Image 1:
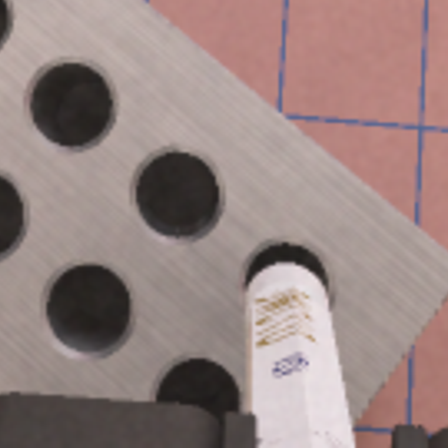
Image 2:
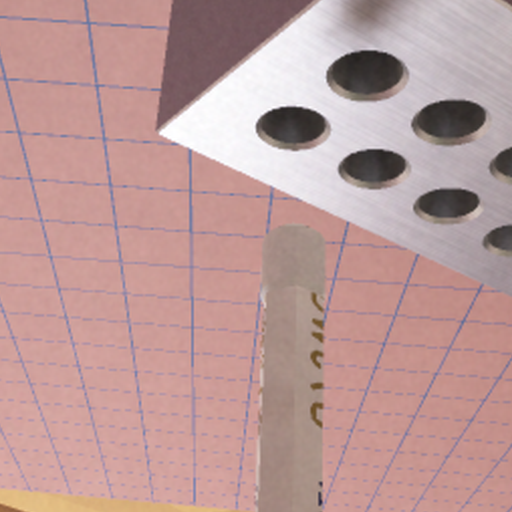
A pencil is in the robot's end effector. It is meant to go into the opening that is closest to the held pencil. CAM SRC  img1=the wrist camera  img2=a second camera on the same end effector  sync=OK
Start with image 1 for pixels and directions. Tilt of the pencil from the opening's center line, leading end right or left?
Right

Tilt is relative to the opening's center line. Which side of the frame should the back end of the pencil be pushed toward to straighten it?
Right

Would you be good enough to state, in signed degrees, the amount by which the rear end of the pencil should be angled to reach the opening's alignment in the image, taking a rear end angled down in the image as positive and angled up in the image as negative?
-8°

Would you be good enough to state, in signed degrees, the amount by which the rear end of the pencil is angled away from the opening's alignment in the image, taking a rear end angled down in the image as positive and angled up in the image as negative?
+8°
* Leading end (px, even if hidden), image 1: (285, 304)
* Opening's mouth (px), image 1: (287, 287)
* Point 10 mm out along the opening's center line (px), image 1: (293, 294)
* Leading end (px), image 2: (294, 237)
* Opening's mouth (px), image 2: (293, 129)
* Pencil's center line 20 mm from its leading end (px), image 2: (290, 387)
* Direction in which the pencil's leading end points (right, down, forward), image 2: [0.07, -0.82, 0.56]
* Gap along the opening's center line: 15.5 mm
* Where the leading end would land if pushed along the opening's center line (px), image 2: (300, 126)
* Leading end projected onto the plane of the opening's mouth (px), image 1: (277, 293)
